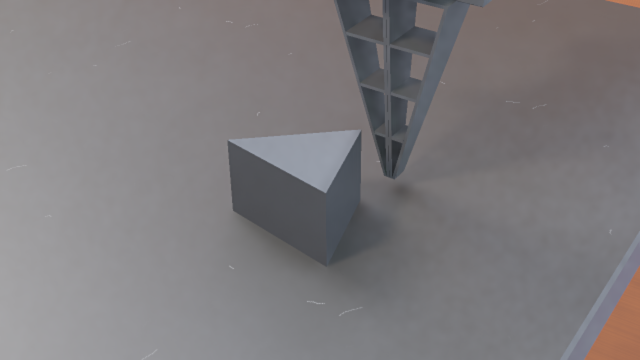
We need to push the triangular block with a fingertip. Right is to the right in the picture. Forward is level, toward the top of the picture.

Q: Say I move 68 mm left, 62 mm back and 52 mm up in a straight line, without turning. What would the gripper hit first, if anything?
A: The triangular block
